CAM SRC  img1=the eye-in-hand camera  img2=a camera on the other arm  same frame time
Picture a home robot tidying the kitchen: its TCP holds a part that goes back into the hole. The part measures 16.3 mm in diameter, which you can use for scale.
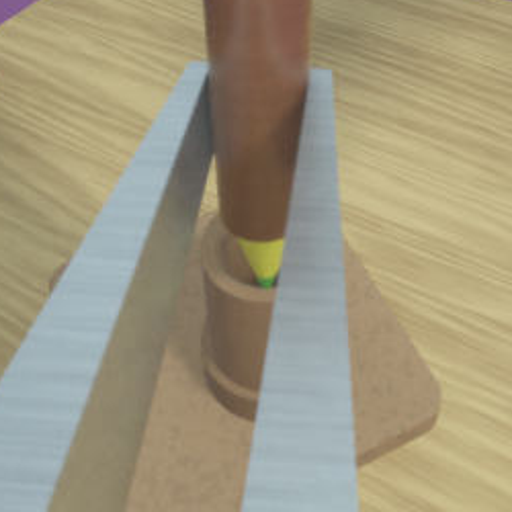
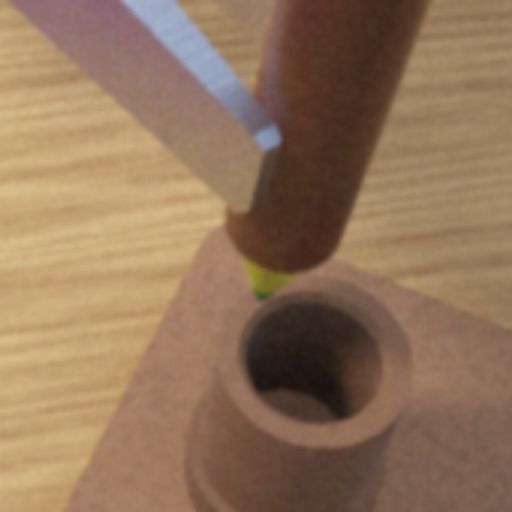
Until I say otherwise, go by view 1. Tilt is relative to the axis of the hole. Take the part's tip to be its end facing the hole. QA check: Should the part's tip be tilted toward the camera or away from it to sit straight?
The tip should be tilted 2° away from the camera.
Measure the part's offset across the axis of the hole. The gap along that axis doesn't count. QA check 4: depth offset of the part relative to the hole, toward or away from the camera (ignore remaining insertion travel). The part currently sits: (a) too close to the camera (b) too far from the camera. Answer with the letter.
a
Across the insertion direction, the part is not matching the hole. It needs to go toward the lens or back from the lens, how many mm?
Back from the lens, 12 mm.
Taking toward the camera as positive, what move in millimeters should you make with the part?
-12 mm
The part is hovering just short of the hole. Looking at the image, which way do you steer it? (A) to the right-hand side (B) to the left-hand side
A
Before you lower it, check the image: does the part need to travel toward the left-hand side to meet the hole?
No
